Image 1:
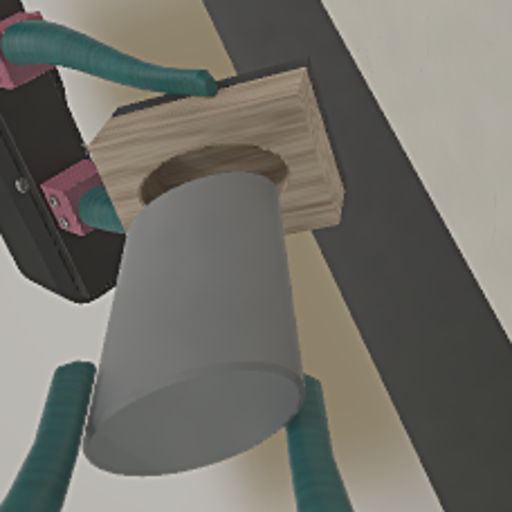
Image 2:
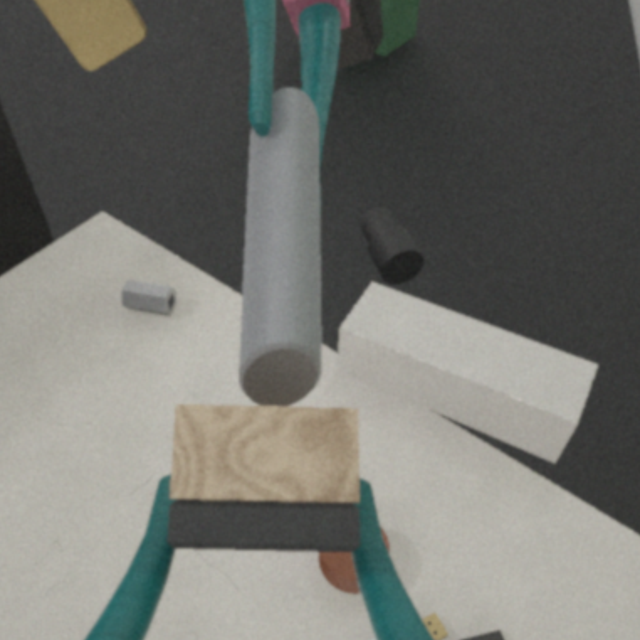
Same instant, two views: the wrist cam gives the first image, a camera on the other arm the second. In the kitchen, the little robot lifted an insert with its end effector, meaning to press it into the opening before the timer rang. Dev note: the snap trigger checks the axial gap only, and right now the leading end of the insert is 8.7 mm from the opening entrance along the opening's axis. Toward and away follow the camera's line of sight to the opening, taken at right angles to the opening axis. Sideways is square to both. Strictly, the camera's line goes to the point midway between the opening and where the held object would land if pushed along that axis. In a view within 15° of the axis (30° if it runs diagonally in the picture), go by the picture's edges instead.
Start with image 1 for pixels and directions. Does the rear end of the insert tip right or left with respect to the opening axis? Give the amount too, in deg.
Right, 9 degrees
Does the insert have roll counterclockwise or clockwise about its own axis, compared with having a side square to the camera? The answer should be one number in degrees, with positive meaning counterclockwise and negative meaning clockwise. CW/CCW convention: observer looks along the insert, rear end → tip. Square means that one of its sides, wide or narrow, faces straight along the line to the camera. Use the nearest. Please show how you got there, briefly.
Across its tip, its midline runs from (134, 241) to (271, 188)
Square to the camera, that would run from (127, 211) to (276, 218)
So it's rolled about 27° counterclockwise
=> +27
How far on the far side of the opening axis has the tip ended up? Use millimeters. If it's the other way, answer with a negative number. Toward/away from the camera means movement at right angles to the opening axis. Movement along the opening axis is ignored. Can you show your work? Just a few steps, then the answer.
Image 1: tip at (202, 215), opening at (212, 185)
Image 2: tip at (279, 381), opening at (266, 423)
Let g be the gap along the axis, d the offset away from image 1's camera, and s the offset to the right in image 1
s ≈ 0.6 mm
In image 1 it looks 6.7 mm out along the axis: 0.51 g + 0.86 d = 6.7
In image 2 it looks 8.8 mm out along the axis: 0.99 g + 0.08 d - 0.09 s = 8.8
Solving: g = 8.7 mm, d = 2.6 mm
=> +2.6
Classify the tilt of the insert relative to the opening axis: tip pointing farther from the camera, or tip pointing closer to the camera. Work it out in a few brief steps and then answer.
If it were straight, the insert would be seen about 33° from end-on
It's seen about 26° from end-on
Its rear end leans 33 - 26 = 7° closer to the camera, so its tip points farther from the camera
=> Farther
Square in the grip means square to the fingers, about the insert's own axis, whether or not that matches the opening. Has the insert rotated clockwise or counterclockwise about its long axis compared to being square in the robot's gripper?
Counterclockwise
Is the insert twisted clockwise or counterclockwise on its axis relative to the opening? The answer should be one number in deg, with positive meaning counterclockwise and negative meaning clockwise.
+4
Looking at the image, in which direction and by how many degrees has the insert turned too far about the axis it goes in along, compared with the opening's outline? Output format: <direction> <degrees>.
counterclockwise 4
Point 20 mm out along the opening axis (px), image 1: (191, 231)
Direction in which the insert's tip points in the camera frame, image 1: [-0.01, -0.44, 0.90]
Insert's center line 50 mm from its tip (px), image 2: (282, 193)
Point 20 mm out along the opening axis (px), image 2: (268, 331)
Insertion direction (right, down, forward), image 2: [-0.02, 0.97, -0.24]
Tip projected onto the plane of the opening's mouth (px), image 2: (278, 423)
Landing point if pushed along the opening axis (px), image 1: (210, 196)
